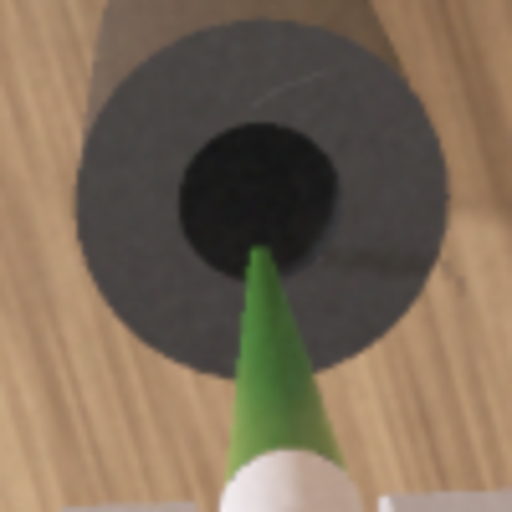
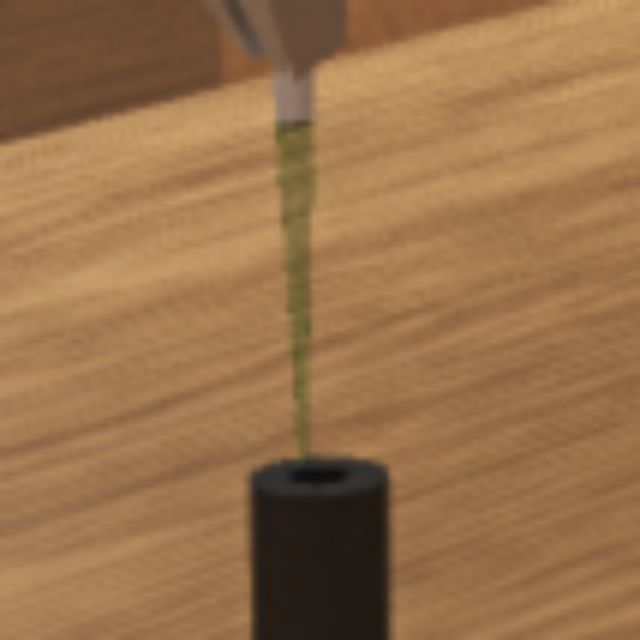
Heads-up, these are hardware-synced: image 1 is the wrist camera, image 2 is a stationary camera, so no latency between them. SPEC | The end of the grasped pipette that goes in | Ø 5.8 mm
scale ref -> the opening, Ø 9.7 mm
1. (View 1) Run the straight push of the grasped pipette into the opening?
No. Shift the grasped pipette 2.8 mm up in the image. Then slide it straight in.
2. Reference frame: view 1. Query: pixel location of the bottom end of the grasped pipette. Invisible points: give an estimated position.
(260, 256)
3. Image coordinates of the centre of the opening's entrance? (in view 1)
(260, 203)
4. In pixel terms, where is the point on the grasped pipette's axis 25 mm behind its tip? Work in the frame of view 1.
(272, 360)
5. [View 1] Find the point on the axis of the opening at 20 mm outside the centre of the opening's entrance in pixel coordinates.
(271, 274)
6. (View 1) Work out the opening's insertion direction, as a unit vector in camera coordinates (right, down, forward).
[0.13, -0.24, 0.96]
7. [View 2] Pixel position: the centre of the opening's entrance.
(318, 475)
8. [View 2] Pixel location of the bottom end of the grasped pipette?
(302, 465)
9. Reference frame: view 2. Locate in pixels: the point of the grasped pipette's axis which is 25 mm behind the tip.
(299, 303)
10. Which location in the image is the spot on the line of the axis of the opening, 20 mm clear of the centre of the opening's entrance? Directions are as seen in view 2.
(316, 347)
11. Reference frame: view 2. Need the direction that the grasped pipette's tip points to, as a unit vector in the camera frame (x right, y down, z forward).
[0.08, 0.89, 0.44]
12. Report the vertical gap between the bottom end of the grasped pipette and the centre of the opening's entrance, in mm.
2.2
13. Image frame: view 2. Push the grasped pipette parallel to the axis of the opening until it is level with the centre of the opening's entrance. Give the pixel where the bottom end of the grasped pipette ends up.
(303, 478)
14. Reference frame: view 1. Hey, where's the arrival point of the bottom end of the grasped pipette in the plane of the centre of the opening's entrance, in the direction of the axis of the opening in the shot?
(259, 249)
